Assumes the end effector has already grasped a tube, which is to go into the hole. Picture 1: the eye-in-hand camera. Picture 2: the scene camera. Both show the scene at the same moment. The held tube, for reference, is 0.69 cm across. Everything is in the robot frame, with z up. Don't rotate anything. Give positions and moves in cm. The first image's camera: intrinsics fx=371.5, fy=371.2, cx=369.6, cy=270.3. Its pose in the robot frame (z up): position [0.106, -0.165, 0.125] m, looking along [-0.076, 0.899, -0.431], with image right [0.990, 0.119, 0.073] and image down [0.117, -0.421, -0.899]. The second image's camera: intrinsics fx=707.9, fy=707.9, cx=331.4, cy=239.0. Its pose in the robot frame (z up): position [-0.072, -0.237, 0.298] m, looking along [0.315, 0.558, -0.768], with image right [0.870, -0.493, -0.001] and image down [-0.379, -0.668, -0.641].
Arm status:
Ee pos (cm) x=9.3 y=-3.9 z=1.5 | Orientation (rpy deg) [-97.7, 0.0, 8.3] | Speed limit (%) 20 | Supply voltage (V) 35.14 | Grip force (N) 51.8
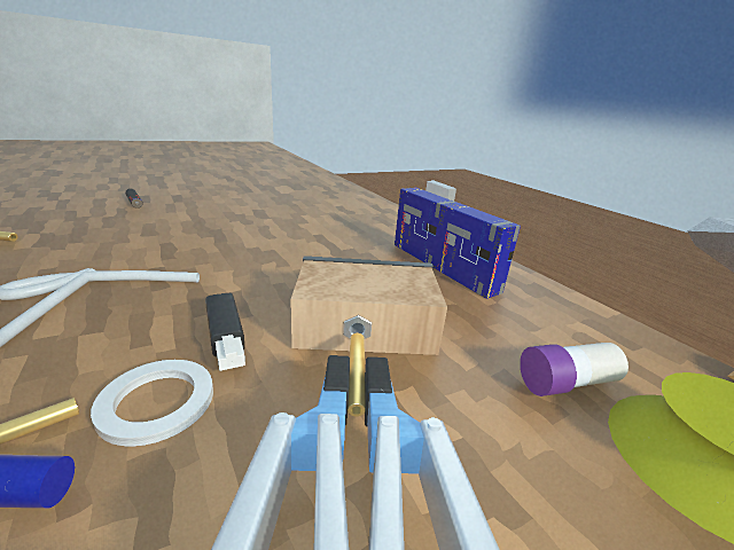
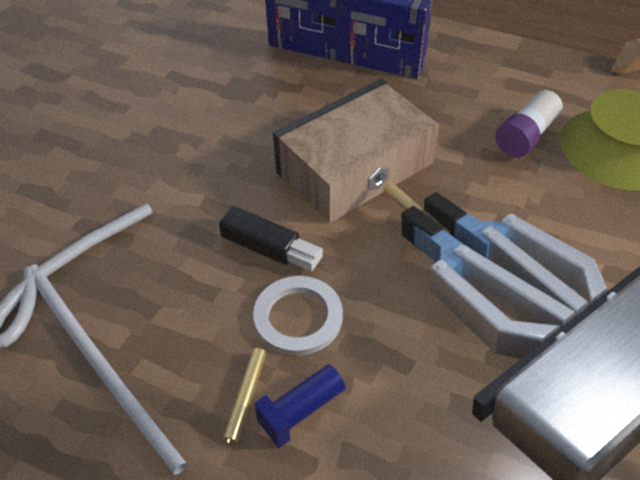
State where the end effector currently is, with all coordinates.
x=9.3 y=-3.9 z=1.5
